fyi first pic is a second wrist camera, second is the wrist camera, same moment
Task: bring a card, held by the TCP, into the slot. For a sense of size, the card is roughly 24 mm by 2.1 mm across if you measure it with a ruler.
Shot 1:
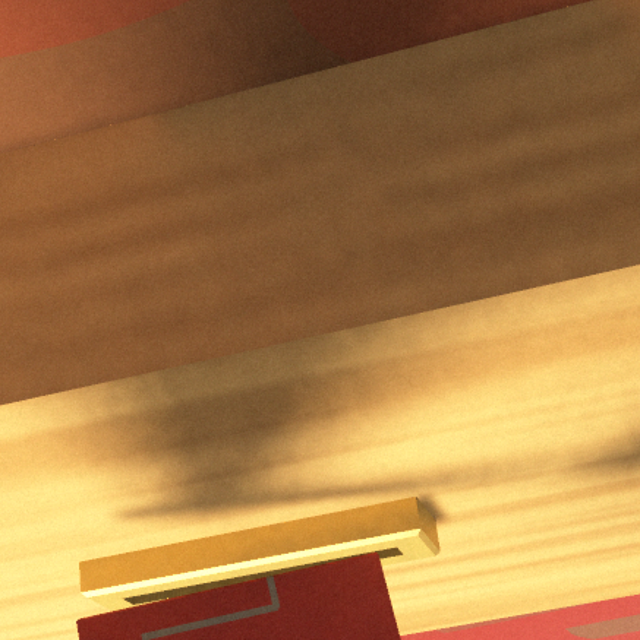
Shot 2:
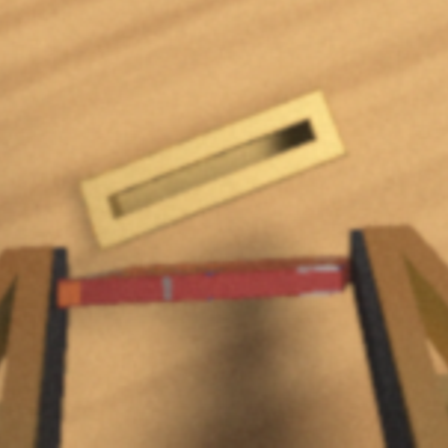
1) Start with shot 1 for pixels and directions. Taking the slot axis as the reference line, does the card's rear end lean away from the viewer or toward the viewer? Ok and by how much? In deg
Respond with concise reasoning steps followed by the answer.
If it were straight, the card would be seen about 75° from end-on
It's seen about 77° from end-on
Its rear end leans 77 - 75 = 2° away from the viewer, so its leading end points toward the viewer
Answer: Away, 2°
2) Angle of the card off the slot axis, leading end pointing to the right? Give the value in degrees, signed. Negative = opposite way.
-7
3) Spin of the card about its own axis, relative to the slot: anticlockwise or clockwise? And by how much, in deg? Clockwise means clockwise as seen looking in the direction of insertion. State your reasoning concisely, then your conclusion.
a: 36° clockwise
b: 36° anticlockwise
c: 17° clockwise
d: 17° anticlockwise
Across its leading end, its midline runs from (77, 621) to (377, 554)
Matched to the slot, that would run from (88, 629) to (373, 544)
So it's rolled about 17° clockwise
Answer: c
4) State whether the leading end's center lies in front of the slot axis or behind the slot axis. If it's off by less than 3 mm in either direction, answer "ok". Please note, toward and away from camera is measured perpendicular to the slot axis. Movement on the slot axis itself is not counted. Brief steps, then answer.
Leading end at (228, 587), slot at (261, 576)
Gap along the axis ≈ 3.4 mm
Pushed straight in, it lands at (224, 545)
Its miss has a component of 35.3 px toward the viewer
Scale that way ≈ 3.32 px/mm
Offset = 35.3 / 3.32 = 10.6 mm
Answer: In front
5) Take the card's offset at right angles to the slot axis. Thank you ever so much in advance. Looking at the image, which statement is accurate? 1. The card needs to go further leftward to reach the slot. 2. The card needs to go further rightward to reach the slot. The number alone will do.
2
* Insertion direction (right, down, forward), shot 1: [-0.10, -0.88, 0.45]
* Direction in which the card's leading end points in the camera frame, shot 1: [-0.22, -0.88, 0.43]
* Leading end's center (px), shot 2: (243, 270)
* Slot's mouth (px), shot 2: (212, 168)
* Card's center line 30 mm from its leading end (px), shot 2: (200, 286)
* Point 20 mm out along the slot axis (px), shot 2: (206, 164)
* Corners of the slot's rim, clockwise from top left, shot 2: (106, 196), (309, 116), (318, 140), (113, 220)
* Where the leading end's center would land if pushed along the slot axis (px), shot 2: (244, 268)
